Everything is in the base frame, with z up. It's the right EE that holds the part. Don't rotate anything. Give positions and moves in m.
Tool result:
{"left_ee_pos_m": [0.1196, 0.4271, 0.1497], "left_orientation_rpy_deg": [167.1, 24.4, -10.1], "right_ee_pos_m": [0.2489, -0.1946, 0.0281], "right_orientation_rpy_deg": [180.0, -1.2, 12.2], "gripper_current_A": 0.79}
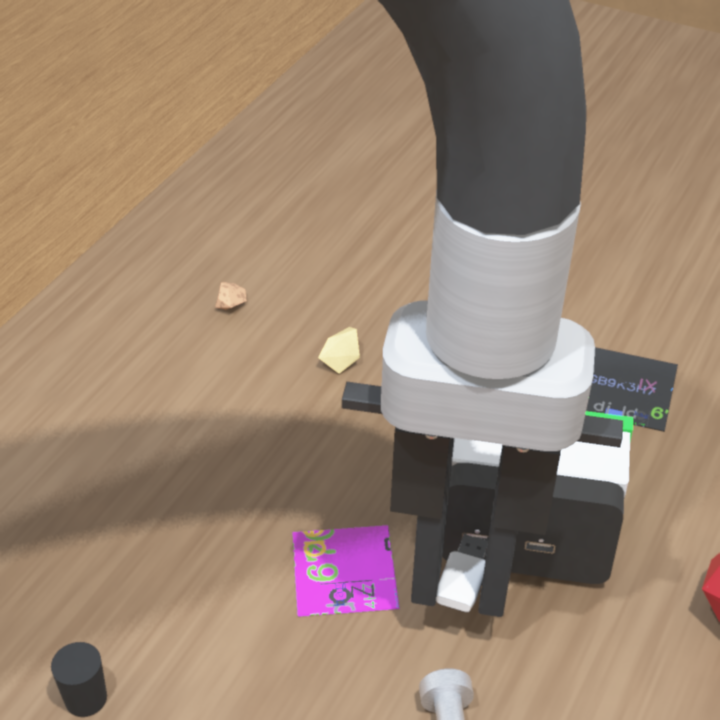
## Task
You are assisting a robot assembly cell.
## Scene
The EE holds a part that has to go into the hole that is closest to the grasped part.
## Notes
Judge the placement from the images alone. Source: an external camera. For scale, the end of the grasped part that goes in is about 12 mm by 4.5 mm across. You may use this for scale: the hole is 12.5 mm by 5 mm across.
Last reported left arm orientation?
[167.1, 24.4, -10.1]
